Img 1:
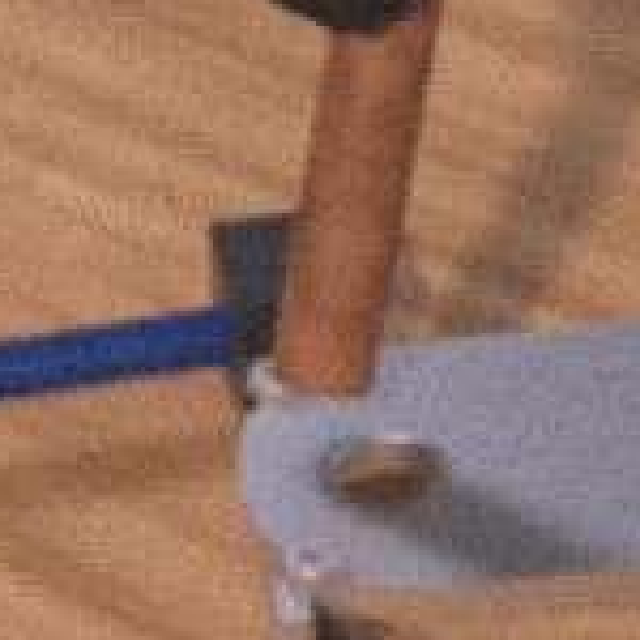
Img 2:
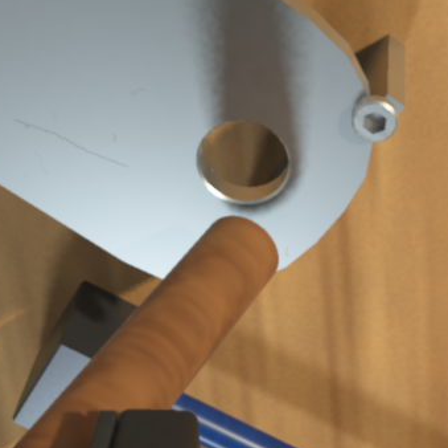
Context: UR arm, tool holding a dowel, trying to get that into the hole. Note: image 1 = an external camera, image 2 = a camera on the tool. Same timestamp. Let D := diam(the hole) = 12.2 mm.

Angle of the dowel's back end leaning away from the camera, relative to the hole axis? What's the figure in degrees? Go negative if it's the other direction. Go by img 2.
+6

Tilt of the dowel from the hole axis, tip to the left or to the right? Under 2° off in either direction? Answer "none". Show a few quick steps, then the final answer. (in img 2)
Tip at (242, 250)
30 mm back along its center line: (132, 382)
If it were straight, that would be at (215, 387)
The difference has a component of 83.0 px to the left
At about 8.66 px/mm, that's 83.0 / 8.66 = 9.6 mm
Its back end leans asin(9.6 / 30) = 19° that way, so its tip points to the right
Answer: right

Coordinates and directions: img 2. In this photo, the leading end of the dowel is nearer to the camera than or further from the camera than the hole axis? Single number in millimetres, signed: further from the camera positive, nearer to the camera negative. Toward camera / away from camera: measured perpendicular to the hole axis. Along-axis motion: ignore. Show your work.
Img 2: tip at (242, 250), hole at (243, 162)
Img 1: tip at (320, 381), hole at (390, 470)
Let g be the gap along the axis, d the offset away from img 2's camera, and s the offset to the right in img 2
s ≈ 2.2 mm
In img 2 it looks 11.5 mm out along the axis: 0.48 g + 0.88 d - 0.01 s = 11.5
In img 1 it looks 9.6 mm out along the axis: 0.83 g + 0.48 d - 0.27 s = 9.6
Solving: g = 6.9 mm, d = 9.3 mm
Answer: +9.3
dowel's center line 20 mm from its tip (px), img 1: (354, 196)
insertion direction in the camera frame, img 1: [0.01, 0.87, 0.49]
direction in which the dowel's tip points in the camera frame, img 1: [-0.19, 0.95, 0.23]
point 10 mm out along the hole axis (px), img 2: (235, 199)
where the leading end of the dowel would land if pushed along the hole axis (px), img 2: (247, 224)
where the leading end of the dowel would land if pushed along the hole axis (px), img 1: (323, 436)

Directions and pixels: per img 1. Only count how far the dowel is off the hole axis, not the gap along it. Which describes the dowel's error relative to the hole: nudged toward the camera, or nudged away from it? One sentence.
It's nudged away from the camera.

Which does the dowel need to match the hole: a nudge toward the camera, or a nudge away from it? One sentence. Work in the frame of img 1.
It needs a nudge toward the camera.
